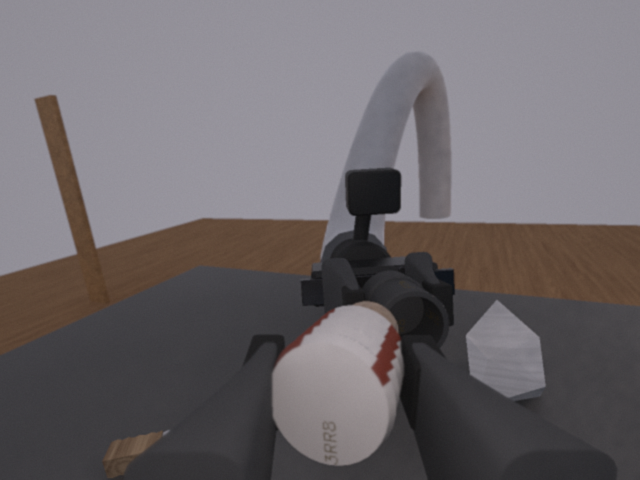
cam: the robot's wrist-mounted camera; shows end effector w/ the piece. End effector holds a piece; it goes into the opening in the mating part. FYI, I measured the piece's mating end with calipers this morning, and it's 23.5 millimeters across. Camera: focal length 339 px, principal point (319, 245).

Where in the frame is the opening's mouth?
(414, 325)

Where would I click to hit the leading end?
(368, 330)

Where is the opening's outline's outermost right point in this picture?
(443, 325)

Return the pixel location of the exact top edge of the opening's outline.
(414, 296)

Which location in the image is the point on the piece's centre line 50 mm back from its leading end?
(333, 390)

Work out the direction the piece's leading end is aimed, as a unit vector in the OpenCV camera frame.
[0.32, -0.07, 0.95]

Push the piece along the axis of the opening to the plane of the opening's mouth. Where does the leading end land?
(366, 326)

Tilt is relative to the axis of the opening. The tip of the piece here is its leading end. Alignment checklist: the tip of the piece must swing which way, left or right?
left

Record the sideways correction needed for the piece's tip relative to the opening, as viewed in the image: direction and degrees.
Left, 19°

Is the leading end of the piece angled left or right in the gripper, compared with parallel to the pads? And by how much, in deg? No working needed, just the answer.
Right, 19 degrees

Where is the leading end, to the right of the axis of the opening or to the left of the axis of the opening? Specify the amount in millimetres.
Left, 19.5 mm

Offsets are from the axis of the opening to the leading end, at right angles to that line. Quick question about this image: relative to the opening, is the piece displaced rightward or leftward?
It's displaced leftward.
